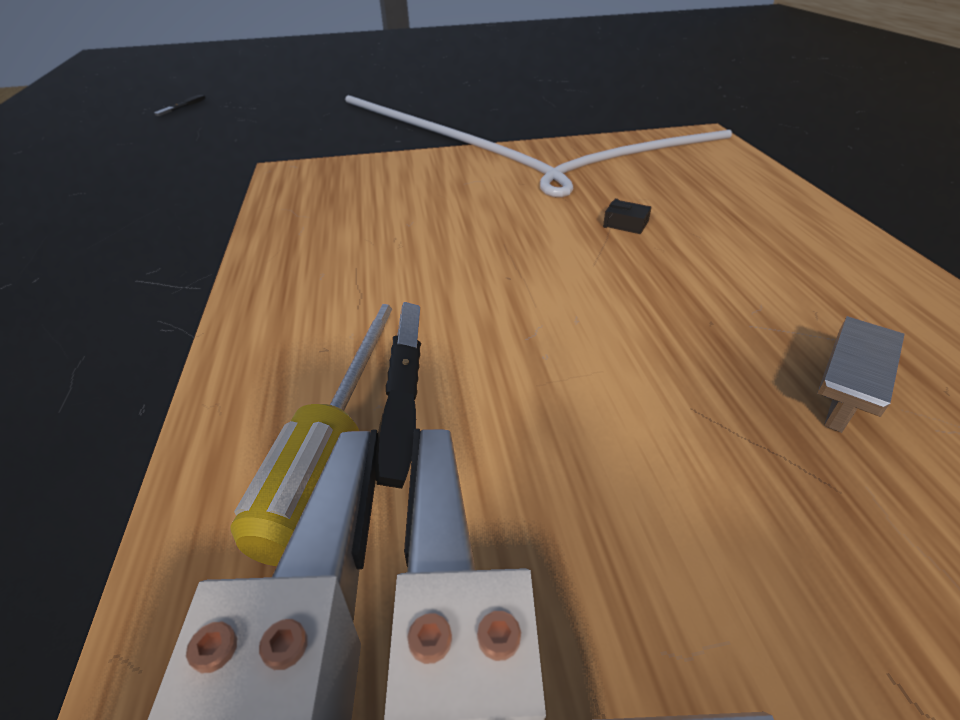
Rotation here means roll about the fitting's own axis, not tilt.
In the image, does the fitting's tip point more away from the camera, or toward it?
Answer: away
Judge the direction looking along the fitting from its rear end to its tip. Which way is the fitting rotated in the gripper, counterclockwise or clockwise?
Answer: clockwise
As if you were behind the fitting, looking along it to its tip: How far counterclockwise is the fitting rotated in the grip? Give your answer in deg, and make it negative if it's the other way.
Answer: -19
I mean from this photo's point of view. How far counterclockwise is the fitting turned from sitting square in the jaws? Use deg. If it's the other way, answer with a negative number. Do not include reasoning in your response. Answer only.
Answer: -19
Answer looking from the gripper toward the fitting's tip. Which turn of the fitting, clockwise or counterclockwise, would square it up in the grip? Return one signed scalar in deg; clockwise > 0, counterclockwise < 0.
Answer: -19
